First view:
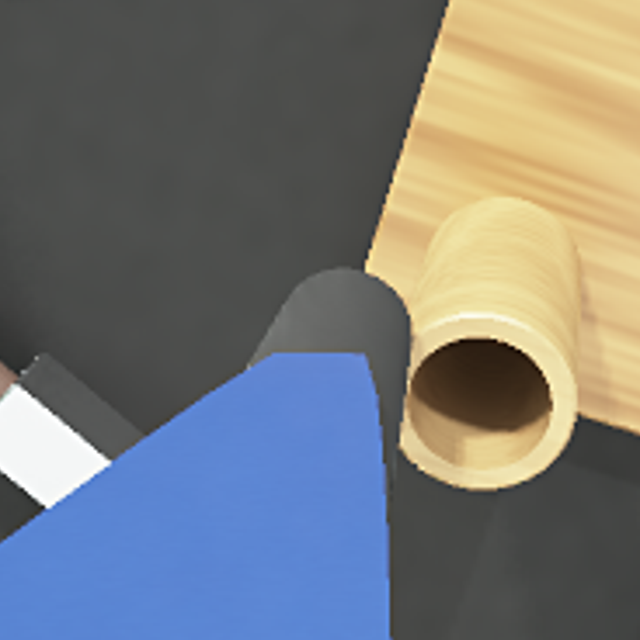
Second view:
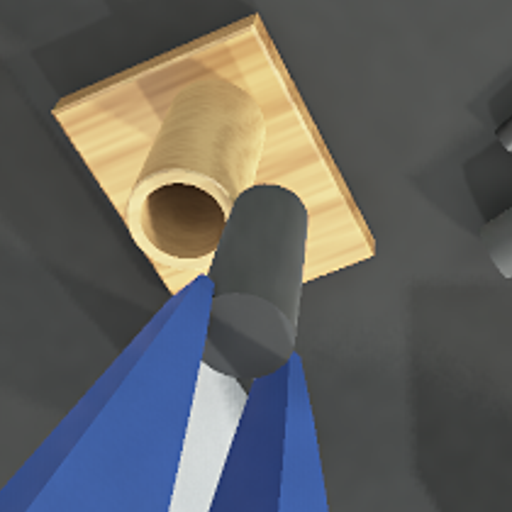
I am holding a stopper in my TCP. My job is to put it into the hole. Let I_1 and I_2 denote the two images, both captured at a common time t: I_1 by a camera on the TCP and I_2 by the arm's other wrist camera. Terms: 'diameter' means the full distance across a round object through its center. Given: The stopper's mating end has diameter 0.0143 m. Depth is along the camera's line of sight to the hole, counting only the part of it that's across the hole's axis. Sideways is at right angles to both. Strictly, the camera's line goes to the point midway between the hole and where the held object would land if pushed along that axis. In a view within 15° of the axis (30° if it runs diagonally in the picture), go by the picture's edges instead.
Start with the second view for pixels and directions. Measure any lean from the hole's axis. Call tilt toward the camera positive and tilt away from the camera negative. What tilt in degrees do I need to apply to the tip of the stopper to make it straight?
-2°

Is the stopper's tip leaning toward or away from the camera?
It's leaning toward the camera.

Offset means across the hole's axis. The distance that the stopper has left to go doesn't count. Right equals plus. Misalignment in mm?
13.7 mm

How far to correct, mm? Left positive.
13.7 mm

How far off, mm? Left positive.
-13.7 mm

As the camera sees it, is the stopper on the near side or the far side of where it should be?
the near side

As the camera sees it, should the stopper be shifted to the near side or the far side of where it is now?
the far side
